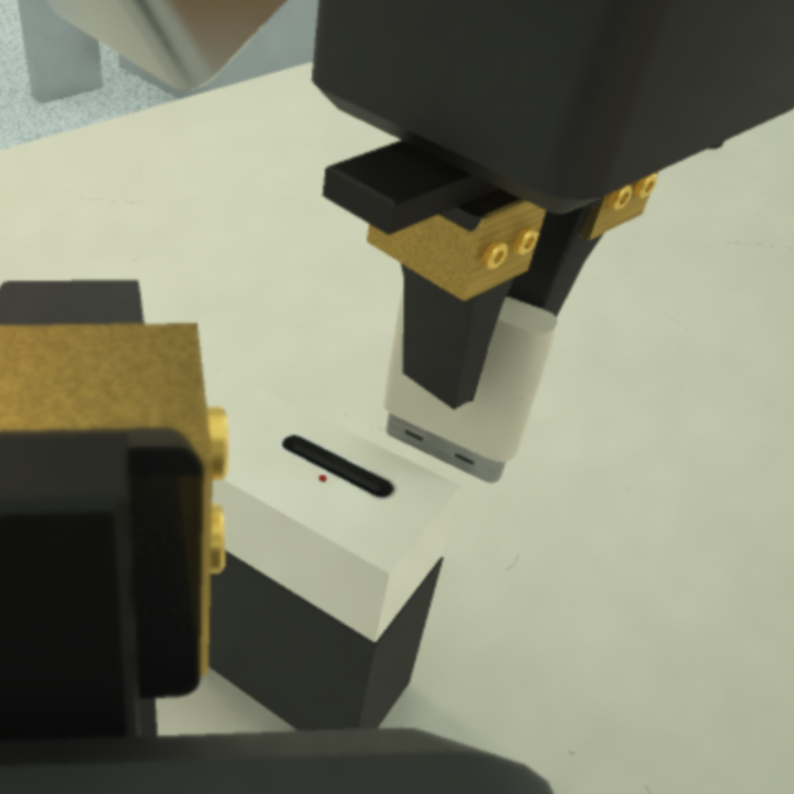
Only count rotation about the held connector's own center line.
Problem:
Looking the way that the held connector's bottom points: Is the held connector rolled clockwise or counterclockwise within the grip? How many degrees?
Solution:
15° counterclockwise
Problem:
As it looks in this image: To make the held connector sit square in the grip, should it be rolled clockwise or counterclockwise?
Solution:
Clockwise
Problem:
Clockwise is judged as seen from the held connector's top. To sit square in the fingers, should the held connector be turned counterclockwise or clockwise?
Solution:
Clockwise
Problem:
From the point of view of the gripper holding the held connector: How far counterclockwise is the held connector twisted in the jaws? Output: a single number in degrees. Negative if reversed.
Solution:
15
